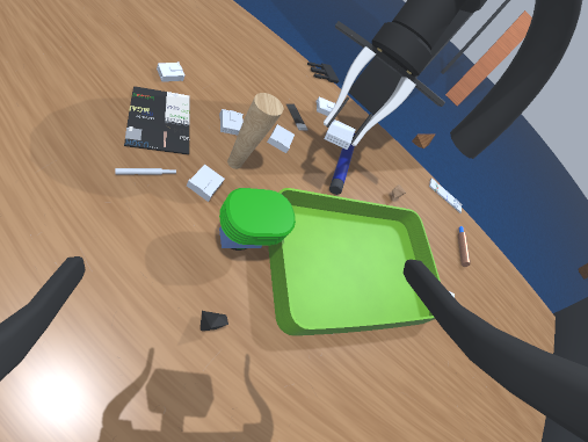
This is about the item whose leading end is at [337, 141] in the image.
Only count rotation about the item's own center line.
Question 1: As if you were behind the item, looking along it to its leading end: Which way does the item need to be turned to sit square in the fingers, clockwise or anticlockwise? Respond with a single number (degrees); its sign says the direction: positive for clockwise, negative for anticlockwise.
-11

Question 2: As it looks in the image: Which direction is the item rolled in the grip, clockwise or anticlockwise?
Anticlockwise

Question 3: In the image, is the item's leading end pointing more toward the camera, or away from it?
Toward
